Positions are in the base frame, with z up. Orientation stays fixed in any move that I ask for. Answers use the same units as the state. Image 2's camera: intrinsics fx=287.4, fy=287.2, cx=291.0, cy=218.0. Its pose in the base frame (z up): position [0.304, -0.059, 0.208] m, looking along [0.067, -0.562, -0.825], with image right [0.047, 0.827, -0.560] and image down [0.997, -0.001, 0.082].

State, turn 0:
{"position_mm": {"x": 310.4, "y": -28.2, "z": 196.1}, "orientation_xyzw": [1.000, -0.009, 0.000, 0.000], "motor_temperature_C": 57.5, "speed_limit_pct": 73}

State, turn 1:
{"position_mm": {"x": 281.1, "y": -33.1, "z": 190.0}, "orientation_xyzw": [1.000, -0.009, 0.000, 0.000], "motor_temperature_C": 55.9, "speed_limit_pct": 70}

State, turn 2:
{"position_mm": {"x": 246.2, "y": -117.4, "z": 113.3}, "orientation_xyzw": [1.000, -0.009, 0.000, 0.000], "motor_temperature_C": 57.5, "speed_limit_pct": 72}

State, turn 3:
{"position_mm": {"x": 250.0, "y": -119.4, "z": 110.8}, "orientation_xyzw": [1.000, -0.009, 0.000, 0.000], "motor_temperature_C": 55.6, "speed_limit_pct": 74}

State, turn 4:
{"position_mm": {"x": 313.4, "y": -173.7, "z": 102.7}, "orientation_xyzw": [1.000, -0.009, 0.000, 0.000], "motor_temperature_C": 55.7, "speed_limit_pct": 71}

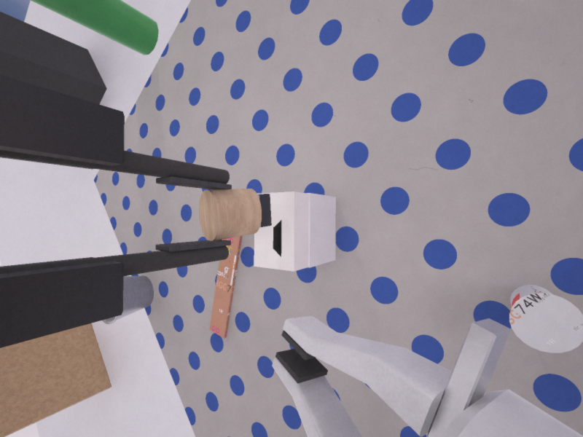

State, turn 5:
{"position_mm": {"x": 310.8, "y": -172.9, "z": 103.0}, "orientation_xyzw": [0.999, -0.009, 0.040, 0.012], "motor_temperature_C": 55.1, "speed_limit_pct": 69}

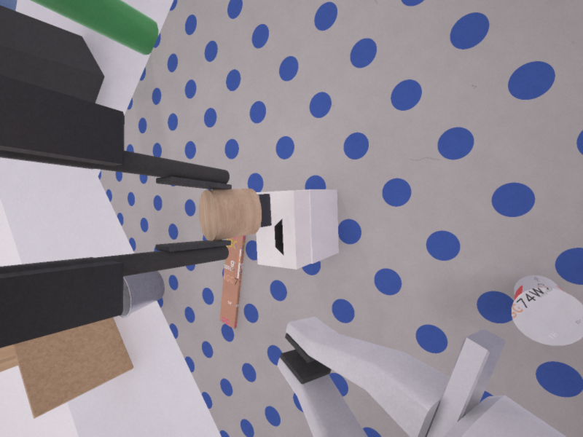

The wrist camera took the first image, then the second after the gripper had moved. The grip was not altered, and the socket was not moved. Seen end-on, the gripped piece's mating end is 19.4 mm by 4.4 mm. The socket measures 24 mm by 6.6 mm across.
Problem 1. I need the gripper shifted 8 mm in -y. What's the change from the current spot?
{"x": 0.0, "y": -8.0, "z": 0.0}
